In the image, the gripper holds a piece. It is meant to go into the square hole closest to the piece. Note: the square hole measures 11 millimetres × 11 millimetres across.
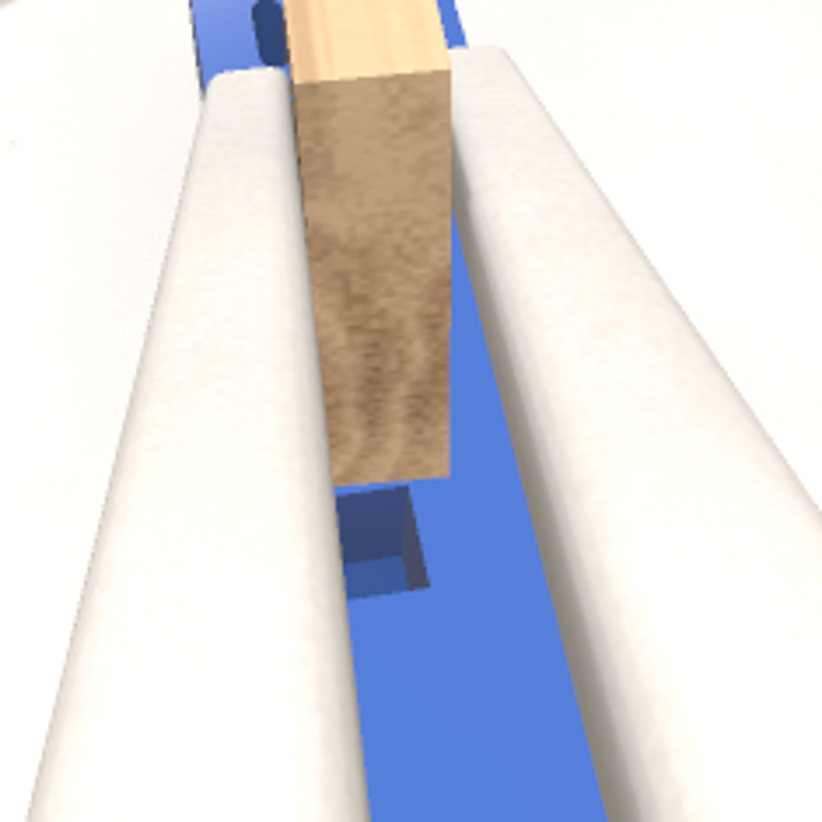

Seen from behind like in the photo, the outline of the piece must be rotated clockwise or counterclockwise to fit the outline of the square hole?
counterclockwise
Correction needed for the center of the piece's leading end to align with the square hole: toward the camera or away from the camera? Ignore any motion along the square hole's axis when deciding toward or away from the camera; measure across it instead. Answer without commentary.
away
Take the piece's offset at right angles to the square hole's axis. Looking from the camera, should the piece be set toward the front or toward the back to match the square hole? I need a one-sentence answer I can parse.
It should be set toward the back.
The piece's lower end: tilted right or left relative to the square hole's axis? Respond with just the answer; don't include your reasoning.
right
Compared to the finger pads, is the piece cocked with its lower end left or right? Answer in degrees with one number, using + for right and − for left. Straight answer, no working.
-1
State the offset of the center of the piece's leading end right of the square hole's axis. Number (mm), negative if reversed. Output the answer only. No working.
0
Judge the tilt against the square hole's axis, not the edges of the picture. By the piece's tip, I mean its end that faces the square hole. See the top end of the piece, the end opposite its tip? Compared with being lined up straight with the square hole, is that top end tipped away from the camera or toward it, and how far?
Away from the camera, 8 degrees.
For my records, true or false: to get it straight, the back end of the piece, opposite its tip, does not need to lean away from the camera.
True
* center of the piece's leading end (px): (380, 425)
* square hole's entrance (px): (370, 542)
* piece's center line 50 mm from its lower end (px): (364, 55)
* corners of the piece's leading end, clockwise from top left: (316, 376), (429, 366), (449, 476), (328, 487)
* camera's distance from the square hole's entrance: 19.4 cm
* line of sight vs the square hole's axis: 18 degrees
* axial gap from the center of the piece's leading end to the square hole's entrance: 40 mm
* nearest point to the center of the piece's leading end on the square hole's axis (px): (378, 391)
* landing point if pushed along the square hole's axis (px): (372, 572)
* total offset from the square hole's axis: 3 mm
